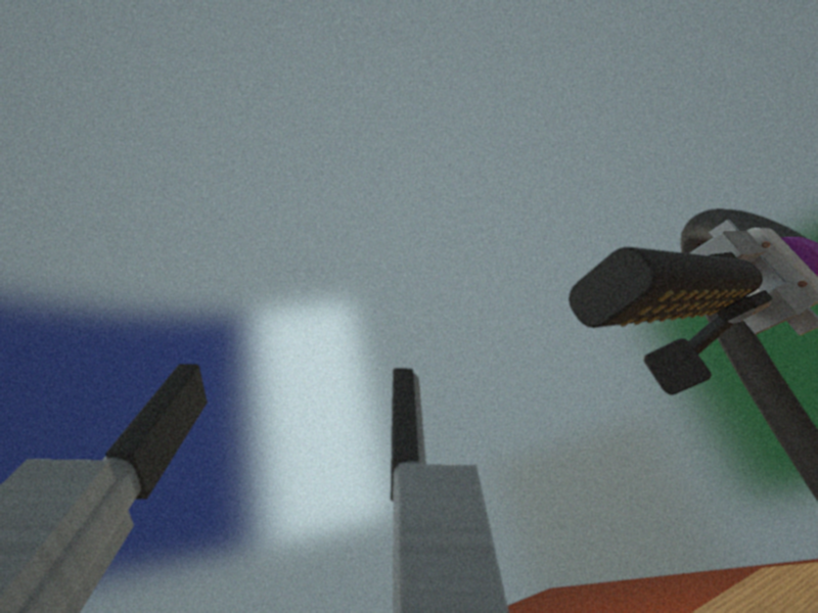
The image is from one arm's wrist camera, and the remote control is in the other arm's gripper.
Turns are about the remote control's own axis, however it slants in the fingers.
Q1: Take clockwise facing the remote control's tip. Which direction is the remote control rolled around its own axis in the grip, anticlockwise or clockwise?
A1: anticlockwise

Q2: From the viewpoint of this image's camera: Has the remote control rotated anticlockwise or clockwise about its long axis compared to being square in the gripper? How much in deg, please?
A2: anticlockwise, 3 deg

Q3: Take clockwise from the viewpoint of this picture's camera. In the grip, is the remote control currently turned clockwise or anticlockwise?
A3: anticlockwise

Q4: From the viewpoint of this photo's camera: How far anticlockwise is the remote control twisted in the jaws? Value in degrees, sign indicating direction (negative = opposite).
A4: 3
